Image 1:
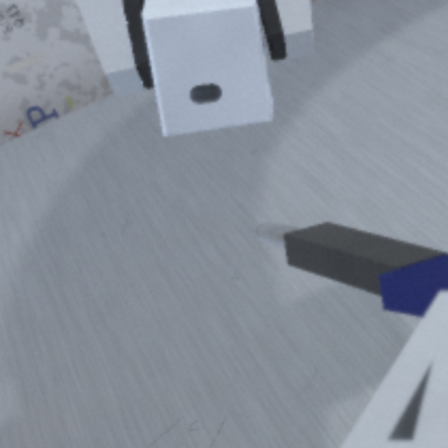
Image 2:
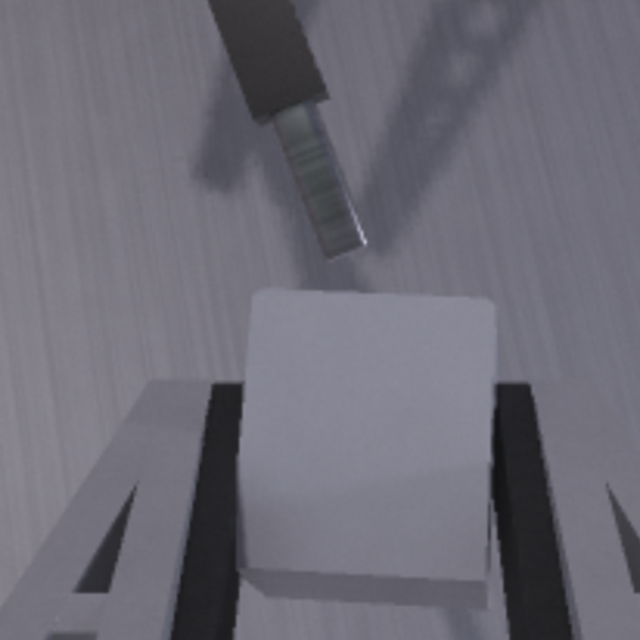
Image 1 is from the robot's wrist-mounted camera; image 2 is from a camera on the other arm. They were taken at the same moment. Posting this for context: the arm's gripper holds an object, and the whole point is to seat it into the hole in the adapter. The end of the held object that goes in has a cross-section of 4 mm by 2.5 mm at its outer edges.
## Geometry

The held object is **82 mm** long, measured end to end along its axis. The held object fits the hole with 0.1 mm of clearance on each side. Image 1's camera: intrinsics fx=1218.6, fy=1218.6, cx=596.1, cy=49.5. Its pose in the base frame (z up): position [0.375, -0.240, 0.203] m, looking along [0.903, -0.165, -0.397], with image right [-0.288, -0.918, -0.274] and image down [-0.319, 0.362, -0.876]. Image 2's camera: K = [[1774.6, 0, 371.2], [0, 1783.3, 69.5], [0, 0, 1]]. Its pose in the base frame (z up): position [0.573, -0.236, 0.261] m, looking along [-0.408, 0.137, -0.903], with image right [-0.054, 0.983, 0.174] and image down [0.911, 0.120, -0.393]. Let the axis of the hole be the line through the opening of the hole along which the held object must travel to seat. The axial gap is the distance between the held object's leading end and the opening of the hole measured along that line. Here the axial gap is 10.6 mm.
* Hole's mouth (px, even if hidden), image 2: [401, 338]
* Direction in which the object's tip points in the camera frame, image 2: [0.36, 0.91, -0.18]
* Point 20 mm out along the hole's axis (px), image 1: [202, 145]
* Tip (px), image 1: [267, 231]
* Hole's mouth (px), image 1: [205, 94]
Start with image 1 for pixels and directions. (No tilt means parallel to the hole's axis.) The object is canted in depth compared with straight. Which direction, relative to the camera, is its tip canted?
Away from the camera
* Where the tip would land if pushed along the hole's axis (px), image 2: [339, 387]
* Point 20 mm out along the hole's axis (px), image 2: [416, 62]
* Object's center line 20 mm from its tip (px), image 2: [258, 22]
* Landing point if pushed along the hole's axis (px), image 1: [265, 200]
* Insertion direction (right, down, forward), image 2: [-0.06, 0.93, -0.37]
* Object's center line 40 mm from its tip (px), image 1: [418, 275]
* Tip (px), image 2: [348, 253]
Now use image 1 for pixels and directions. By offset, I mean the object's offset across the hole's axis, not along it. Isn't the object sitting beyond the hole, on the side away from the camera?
Yes
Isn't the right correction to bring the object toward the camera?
Yes
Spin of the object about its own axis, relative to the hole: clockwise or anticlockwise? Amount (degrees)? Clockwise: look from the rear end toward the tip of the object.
Clockwise, 3°
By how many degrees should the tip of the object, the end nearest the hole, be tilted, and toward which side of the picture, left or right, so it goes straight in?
22° to the right
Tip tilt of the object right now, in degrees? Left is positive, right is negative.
+22°
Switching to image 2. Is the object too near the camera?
No
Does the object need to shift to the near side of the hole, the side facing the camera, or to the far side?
near
